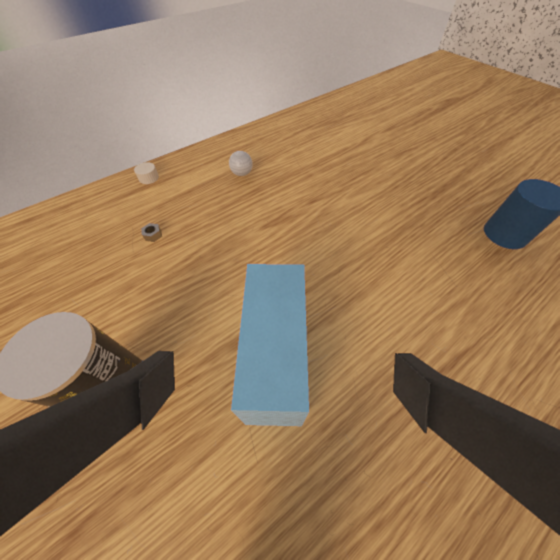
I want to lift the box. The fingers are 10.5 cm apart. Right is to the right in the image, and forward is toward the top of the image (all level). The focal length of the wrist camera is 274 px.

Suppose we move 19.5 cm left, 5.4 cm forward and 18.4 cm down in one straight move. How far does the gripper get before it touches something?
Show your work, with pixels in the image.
Path of the gripper's tip: (283, 371) to (113, 368)
Height above the table: 18.6 cm to 0.2 cm
After 11.7 cm, a finger hits the can at (82, 363).
Answer: About 11.7 cm
